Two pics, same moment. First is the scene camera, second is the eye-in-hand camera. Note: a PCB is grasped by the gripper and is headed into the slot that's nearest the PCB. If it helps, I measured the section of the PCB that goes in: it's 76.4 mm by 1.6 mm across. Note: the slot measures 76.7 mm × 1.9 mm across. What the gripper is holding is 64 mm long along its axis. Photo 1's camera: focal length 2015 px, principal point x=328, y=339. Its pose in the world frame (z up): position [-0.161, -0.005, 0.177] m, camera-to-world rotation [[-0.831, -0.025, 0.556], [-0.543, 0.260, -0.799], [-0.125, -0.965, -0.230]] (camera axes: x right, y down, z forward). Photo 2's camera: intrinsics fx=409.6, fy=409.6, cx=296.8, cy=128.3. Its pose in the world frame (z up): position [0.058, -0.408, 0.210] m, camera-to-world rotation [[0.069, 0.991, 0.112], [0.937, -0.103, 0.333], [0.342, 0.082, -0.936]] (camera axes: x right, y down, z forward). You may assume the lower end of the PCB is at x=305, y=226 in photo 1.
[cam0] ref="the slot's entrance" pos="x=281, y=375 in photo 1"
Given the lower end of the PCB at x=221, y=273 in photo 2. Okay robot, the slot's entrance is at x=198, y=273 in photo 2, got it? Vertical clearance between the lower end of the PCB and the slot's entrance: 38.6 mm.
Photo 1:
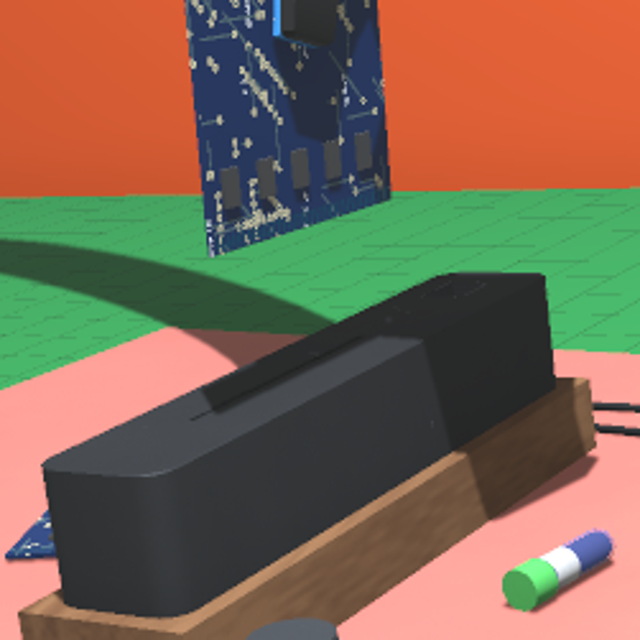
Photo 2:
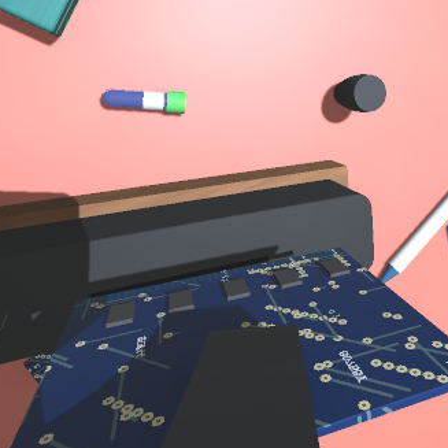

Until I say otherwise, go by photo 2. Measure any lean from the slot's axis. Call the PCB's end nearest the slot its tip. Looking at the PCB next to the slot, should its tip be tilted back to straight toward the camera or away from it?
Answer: Its tip should be tilted back toward the camera.
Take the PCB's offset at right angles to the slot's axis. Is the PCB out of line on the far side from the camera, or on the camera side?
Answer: On the camera side, 14.8 mm.
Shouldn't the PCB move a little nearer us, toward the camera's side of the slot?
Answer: No
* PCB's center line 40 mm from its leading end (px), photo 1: x=291, y=58
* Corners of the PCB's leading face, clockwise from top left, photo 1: x=212, y=255, x=383, y=200, x=388, y=200, x=218, y=255
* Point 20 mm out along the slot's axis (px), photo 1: x=270, y=297
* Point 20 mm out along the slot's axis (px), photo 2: x=205, y=298
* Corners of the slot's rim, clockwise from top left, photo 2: x=92, y=294, x=289, y=251, x=289, y=256, x=92, y=299
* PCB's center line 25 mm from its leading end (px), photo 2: x=234, y=315
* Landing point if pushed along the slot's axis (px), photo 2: x=204, y=232
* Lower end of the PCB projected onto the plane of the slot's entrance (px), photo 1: x=326, y=381
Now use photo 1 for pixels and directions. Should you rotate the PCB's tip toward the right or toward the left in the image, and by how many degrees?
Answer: Toward the right, 3°
